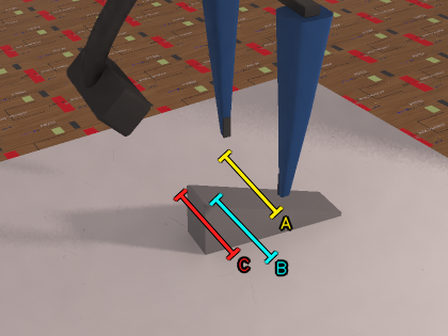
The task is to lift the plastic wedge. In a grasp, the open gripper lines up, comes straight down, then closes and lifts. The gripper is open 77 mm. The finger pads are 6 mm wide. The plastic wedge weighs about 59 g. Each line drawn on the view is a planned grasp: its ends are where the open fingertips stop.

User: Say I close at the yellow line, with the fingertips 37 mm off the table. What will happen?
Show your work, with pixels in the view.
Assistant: Open fingertips: (224, 156) and (276, 212)
Way in: clear.
Between the pads: nothing. They close 10 mm short of it.
Answer: The fingers miss it, and close on air.
